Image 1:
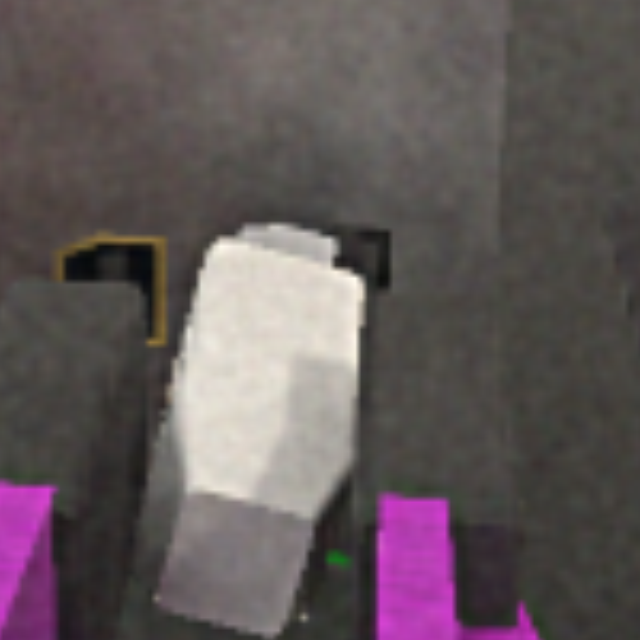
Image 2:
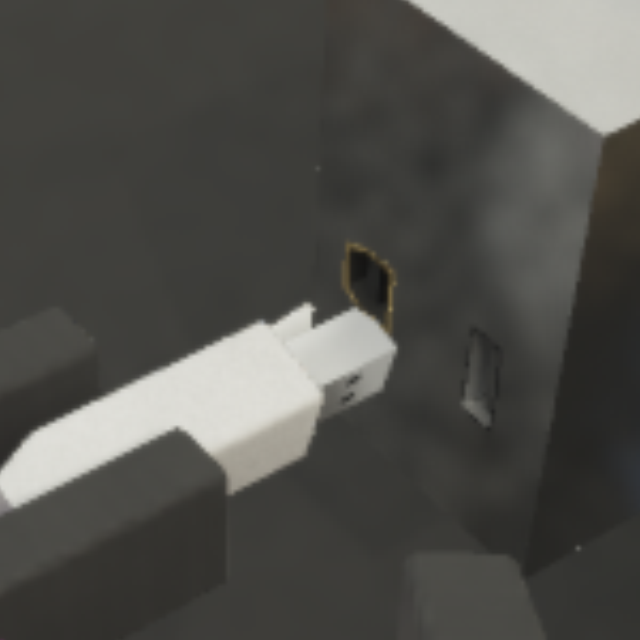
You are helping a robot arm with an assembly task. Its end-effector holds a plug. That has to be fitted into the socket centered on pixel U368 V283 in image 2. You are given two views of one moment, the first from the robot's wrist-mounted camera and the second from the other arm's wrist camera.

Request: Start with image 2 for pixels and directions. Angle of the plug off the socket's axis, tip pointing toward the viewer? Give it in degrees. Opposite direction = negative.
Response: 0
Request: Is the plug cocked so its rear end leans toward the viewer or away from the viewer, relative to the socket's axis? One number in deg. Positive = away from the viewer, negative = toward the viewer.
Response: 0
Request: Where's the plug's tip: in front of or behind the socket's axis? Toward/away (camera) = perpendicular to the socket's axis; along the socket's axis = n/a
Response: In front
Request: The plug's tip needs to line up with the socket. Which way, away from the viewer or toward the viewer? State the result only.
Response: Away
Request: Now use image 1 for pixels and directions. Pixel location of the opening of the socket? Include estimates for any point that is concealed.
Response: [110, 290]
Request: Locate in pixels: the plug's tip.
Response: [277, 271]
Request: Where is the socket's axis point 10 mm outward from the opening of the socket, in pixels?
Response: [94, 335]
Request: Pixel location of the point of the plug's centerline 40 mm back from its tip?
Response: [243, 507]
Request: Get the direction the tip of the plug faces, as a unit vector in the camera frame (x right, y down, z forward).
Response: [0.01, -0.39, 0.92]
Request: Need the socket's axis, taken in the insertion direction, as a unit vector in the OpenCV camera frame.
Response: [0.02, -0.38, 0.92]
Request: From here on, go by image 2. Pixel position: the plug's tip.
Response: [371, 345]
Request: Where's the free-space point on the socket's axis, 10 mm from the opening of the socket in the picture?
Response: [302, 314]
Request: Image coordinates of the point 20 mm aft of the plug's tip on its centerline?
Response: [226, 418]
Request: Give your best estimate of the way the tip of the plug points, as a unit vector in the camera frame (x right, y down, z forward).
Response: [0.81, -0.44, 0.38]
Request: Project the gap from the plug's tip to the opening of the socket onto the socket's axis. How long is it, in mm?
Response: 12 mm
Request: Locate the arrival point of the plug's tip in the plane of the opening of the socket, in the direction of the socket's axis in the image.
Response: [452, 305]
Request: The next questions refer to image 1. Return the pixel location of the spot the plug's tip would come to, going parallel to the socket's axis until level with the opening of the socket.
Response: [286, 220]
